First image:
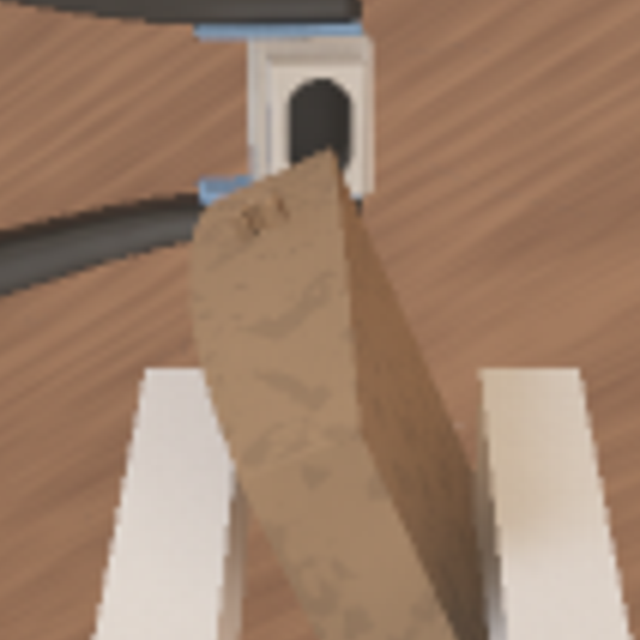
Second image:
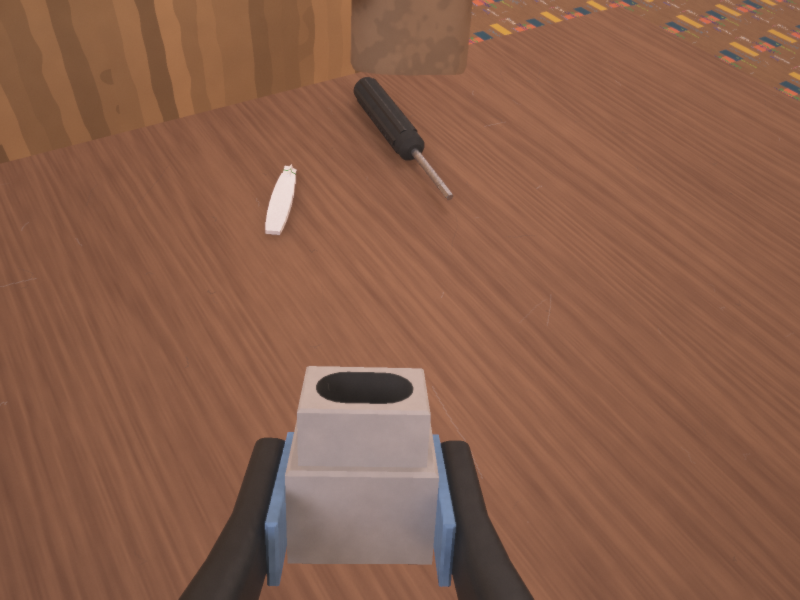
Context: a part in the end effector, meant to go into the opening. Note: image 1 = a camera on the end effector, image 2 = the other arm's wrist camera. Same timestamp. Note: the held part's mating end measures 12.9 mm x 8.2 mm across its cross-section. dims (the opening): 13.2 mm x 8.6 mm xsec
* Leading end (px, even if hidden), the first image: [330, 244]
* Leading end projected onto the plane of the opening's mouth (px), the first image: [297, 162]
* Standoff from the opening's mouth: 0.0406 m
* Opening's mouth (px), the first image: [319, 131]
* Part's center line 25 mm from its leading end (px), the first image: [337, 317]
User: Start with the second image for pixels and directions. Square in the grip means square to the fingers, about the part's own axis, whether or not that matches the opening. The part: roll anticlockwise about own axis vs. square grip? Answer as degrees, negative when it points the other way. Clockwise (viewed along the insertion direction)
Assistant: 23
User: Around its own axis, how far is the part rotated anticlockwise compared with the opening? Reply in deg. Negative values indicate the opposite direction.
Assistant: 23
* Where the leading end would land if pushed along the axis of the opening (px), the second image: [393, 398]
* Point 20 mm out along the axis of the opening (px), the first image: [336, 165]
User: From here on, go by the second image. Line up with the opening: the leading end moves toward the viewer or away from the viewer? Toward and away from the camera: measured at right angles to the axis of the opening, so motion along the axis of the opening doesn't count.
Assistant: Away
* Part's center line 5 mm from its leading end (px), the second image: [411, 19]
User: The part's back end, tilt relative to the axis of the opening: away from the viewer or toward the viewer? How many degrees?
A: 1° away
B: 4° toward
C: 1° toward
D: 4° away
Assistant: B
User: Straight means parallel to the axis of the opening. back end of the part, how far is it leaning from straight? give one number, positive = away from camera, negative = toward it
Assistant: -4°
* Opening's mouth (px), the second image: [364, 387]
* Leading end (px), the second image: [409, 70]
